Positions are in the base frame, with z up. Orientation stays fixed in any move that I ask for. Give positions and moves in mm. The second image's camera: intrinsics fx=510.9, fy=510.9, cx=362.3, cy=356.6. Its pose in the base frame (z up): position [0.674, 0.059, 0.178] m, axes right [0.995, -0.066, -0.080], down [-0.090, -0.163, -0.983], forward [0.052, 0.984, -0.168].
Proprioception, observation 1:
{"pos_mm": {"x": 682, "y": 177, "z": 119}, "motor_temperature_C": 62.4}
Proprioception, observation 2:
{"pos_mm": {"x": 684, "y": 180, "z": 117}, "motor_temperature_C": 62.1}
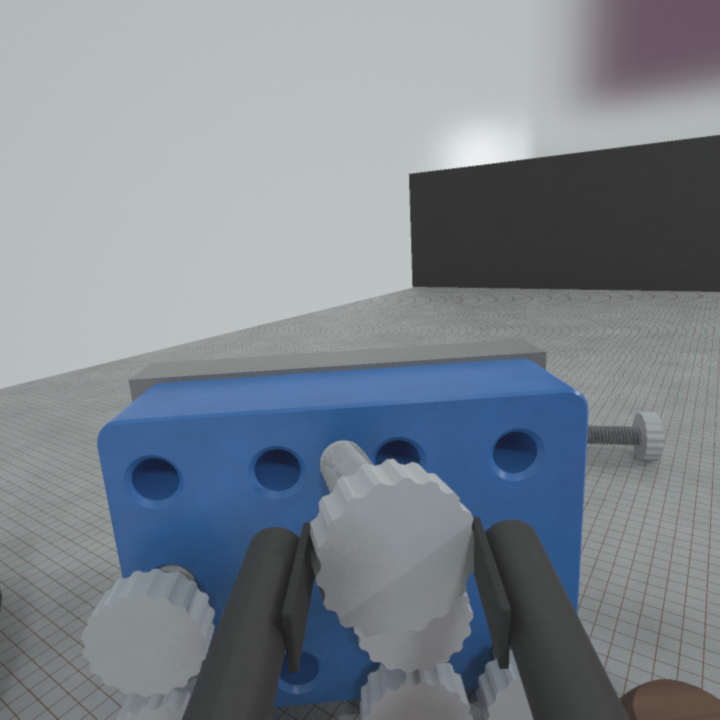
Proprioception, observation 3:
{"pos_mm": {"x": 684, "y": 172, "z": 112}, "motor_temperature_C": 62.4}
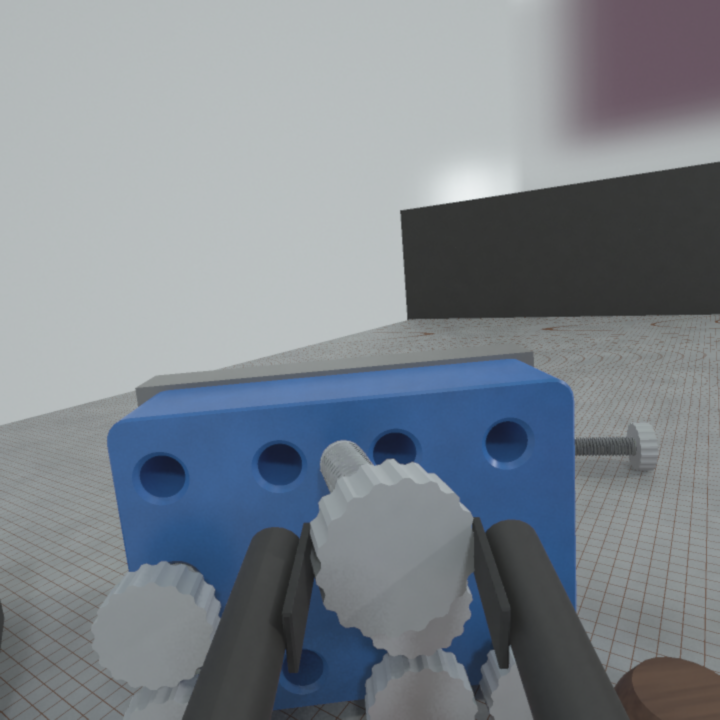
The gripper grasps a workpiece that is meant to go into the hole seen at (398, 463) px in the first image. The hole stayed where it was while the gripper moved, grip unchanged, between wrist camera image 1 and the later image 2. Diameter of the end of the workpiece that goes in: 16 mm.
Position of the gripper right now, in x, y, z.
{"x": 684, "y": 172, "z": 112}

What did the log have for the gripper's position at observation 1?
{"x": 682, "y": 177, "z": 119}
